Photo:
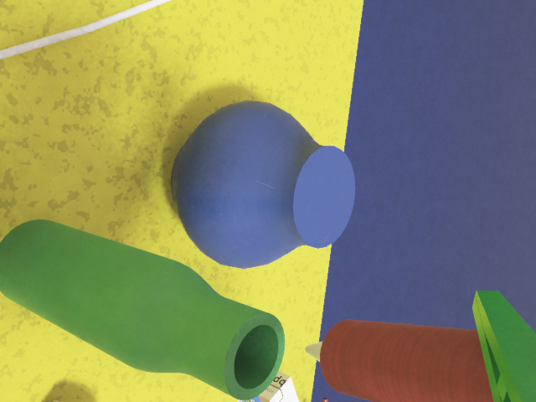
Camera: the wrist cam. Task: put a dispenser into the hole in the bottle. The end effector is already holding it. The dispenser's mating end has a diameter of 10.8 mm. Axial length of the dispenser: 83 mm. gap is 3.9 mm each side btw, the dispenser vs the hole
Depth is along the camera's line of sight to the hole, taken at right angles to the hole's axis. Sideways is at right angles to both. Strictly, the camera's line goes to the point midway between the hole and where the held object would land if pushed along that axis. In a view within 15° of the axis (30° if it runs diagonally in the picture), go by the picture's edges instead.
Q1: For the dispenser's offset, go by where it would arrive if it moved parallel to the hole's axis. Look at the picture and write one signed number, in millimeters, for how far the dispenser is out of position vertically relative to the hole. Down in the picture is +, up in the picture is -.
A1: -7.3 mm

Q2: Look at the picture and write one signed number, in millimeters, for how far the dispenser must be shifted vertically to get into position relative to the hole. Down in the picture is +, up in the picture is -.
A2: +7.3 mm

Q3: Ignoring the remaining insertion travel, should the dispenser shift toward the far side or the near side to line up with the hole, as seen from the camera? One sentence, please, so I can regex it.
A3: It should shift toward the near side.

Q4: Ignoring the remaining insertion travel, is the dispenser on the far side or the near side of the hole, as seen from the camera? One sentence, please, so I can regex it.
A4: It is on the far side.

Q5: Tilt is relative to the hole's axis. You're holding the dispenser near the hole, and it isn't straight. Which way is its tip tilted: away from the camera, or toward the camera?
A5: away

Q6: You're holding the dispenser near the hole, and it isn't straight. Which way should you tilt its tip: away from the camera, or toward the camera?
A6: toward
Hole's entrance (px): (257, 356)
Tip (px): (308, 349)
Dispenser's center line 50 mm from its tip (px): (439, 372)
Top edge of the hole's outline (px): (269, 325)
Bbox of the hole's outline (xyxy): [233, 324, 278, 388]
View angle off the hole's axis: 52 degrees
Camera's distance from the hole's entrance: 17.0 cm
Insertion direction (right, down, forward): [-0.74, -0.13, 0.66]
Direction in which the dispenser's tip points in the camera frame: [-0.49, 0.13, 0.86]
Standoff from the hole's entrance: 10.9 mm
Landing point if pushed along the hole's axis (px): (279, 338)
